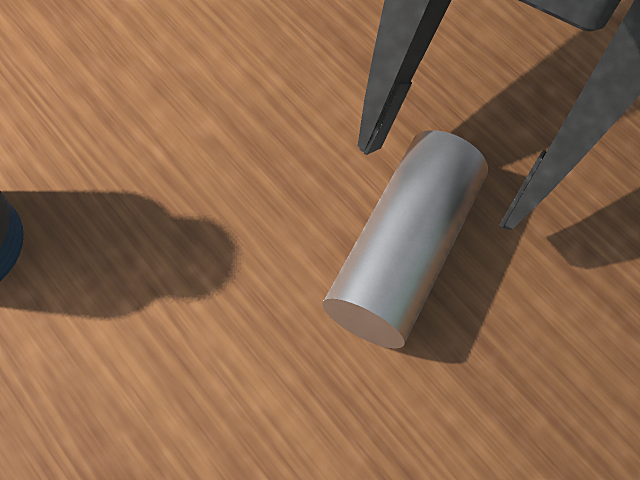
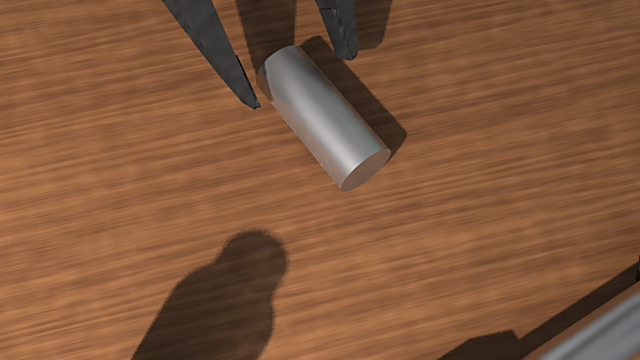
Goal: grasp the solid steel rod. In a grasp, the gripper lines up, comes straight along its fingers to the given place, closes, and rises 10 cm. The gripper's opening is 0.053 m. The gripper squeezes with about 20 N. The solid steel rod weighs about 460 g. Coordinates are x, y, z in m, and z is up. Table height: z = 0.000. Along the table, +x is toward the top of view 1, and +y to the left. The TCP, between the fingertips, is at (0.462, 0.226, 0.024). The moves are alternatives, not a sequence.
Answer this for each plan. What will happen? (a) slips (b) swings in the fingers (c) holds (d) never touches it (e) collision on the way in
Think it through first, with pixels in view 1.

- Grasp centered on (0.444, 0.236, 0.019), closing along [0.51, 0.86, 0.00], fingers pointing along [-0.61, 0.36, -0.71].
Open fingertips: (345, 201) and (475, 269)
Their height above the table: 0.019 m
Way in: clear.
The fingers overlap it by 0.026 m from their tips.
Width at the pads: 0.031 m
Once gripped, the pads press on it head-on.
Weight: about 460 g
Center of mass: (408, 236)
The pads can hold that.
Answer: c

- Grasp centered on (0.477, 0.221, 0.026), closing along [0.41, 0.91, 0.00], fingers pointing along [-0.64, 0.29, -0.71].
Open fingertips: (380, 123) and (514, 175)
Their height above the table: 0.026 m
Way in: clear.
The fingers overlap it by 0.006 m from their tips.
They meet a corner or a slope.
That's too steep for friction to hold.
Answer: a

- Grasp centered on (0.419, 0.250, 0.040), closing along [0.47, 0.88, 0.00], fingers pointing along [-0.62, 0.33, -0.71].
Open fingertips: (306, 243) and (454, 316)
Their height above the table: 0.040 m
Way in: clear.
Between the pads: nothing. They close 0.003 m short of it.
Answer: d
